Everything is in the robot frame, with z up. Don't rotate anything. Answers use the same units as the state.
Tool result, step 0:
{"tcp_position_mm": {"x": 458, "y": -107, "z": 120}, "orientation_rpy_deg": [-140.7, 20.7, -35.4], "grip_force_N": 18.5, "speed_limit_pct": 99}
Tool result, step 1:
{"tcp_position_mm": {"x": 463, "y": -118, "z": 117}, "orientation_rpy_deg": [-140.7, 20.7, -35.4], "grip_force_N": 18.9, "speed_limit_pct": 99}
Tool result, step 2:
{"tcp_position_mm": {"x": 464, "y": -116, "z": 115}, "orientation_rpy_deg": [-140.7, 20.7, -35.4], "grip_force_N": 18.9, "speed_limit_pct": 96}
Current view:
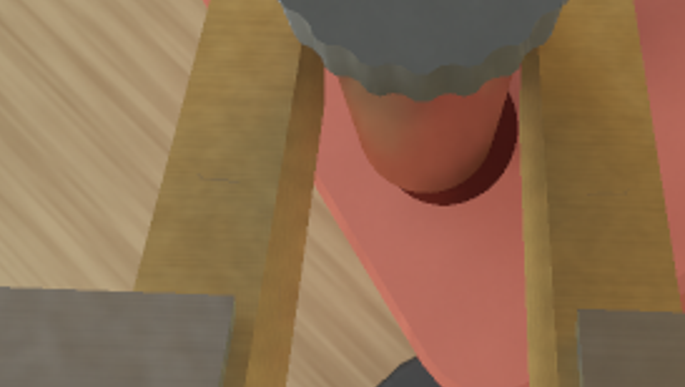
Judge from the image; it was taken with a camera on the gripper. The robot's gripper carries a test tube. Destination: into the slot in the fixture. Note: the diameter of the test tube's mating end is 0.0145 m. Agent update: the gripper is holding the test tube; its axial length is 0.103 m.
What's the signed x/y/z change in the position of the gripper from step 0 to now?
{"x": 6, "y": -9, "z": -5}
